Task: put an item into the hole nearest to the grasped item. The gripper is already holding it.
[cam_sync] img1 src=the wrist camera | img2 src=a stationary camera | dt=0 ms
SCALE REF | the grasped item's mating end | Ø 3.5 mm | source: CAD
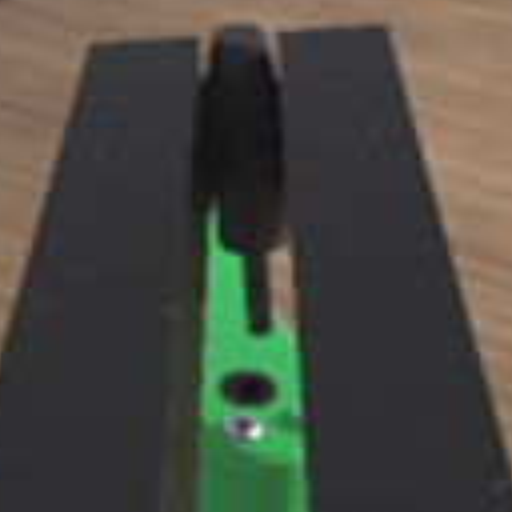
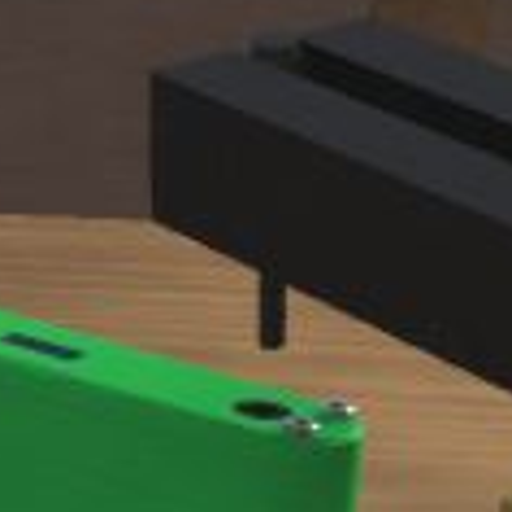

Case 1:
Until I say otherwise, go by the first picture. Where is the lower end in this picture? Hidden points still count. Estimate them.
(260, 332)
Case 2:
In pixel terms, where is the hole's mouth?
(247, 388)
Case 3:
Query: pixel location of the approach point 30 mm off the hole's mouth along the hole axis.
(263, 178)
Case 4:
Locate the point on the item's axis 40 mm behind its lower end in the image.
(238, 41)
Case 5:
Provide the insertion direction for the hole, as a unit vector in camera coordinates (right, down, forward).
[-0.07, 0.95, 0.29]
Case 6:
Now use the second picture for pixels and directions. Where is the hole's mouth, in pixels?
(262, 410)
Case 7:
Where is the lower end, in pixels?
(271, 347)
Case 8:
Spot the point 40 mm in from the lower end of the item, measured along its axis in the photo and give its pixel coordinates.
(273, 48)
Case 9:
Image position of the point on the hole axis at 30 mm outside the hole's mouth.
(284, 182)
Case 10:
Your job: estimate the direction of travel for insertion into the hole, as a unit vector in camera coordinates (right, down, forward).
[-0.07, 0.97, 0.22]
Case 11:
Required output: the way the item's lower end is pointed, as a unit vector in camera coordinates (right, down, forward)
[0.03, 0.95, 0.32]
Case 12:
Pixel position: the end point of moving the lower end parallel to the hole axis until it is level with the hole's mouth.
(266, 407)
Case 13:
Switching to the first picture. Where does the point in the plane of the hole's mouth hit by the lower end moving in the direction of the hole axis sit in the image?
(256, 386)
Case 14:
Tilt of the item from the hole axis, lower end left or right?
right
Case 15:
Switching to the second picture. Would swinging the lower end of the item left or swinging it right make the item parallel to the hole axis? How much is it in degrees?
left, 5 degrees
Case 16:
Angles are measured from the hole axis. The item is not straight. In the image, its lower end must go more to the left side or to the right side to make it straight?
left
